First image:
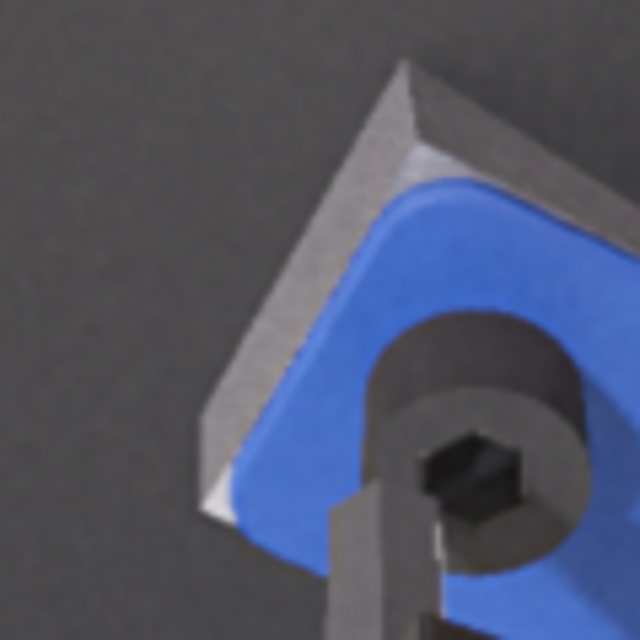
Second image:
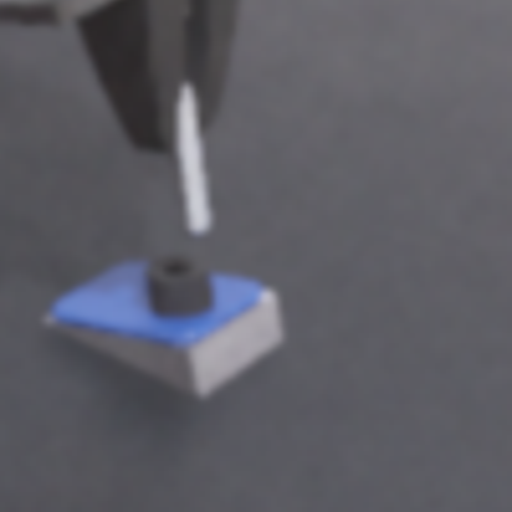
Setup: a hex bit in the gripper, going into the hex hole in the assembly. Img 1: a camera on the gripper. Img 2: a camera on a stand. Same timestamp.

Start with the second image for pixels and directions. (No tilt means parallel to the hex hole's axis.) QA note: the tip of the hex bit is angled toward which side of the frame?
Right
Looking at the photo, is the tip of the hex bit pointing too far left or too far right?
It's pointing too far right.
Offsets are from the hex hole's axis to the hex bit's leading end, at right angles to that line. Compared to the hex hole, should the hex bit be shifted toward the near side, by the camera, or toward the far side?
Toward the far side, 8.0 mm.
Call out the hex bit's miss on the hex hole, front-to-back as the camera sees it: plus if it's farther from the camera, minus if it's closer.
-8.0 mm
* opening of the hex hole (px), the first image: (475, 485)
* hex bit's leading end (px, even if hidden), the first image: (386, 524)
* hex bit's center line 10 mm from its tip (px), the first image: (387, 605)
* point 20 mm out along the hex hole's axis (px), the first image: (478, 638)
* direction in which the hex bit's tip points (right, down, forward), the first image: [-0.03, -0.63, 0.78]
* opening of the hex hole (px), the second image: (177, 267)
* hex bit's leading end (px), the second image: (194, 227)
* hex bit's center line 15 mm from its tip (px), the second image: (187, 177)
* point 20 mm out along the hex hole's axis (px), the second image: (170, 202)
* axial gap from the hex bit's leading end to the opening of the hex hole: 14.9 mm
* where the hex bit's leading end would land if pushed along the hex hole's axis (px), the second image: (199, 276)
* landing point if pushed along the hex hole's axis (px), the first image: (389, 415)
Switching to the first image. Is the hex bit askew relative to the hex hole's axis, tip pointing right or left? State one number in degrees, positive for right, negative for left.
-1.6
